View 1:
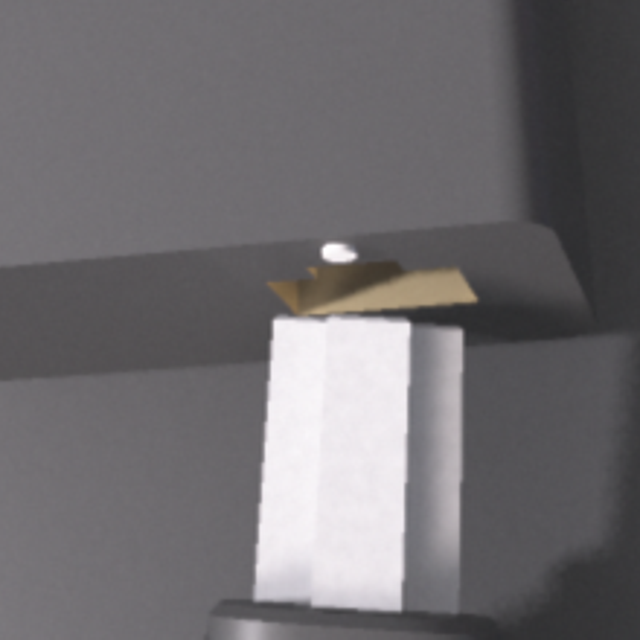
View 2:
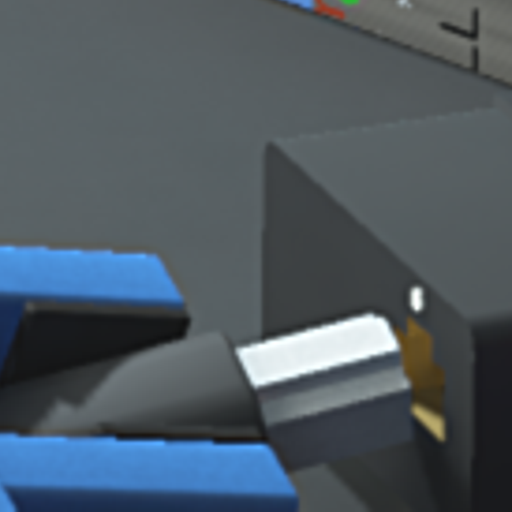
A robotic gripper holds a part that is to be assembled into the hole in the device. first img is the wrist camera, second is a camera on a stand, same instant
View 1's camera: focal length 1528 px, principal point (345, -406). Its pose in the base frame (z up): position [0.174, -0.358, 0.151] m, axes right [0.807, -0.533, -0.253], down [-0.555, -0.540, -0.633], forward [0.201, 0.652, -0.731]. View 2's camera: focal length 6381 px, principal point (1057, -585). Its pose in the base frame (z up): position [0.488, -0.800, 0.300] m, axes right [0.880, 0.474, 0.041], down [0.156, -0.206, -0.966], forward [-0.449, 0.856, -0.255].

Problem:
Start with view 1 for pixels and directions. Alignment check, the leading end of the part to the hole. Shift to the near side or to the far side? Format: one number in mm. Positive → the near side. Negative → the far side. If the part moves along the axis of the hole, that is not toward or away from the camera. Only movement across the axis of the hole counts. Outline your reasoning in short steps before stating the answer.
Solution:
View 1: tip at (367, 326), hole at (373, 292)
View 2: tip at (395, 376), hole at (418, 382)
Let g be the gap along the axis, d the offset away from view 1's camera, and s the offset to the right in view 1
s ≈ -0.4 mm
In view 1 it looks 2.0 mm out along the axis: 0.96 g + 0.28 d = 2.0
In view 2 it looks -1.0 mm across the axis (down is positive): 0.78 d + 0.63 s = -1.0
Solving: g = 2.4 mm, d = -1.0 mm
=> -1.0
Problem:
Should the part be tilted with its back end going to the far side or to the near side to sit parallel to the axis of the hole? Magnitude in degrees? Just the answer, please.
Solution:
Near side, 9°
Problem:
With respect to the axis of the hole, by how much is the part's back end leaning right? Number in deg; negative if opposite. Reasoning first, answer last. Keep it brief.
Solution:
Tip at (367, 326)
10 mm back along its center line: (360, 509)
If it were straight, that would be at (369, 507)
The difference has a component of 9.9 px left
At about 16.76 px/mm, that's 9.9 / 16.76 = 0.6 mm
Its back end leans asin(0.6 / 10) = 3° that way, so its tip points right
=> -3
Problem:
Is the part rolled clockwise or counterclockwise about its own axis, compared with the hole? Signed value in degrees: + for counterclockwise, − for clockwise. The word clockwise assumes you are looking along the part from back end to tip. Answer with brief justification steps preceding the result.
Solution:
Across its tip, its midline runs from (276, 321) to (459, 332)
Matched to the hole, that would run from (280, 324) to (457, 329)
So it's rolled about 15° clockwise
=> -15
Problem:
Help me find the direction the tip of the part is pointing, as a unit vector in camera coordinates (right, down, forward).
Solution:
[0.05, -0.85, 0.52]
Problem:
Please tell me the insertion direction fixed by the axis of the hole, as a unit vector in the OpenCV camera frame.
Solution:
[0.00, -0.76, 0.65]
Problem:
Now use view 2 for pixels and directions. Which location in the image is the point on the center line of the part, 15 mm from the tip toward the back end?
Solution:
(246, 415)
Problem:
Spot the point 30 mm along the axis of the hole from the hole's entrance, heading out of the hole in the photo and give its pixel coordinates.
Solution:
(125, 432)
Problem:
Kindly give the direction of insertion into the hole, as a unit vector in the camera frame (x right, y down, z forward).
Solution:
[0.88, -0.09, 0.47]
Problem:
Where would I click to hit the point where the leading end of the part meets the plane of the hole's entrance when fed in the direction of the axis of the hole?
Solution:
(417, 372)
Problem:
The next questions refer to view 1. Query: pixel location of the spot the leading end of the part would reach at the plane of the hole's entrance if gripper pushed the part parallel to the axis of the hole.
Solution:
(367, 287)
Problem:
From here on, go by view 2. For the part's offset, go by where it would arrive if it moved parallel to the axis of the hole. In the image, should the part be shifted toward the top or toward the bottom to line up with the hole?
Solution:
Toward the bottom
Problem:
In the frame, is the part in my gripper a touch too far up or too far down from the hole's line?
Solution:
up
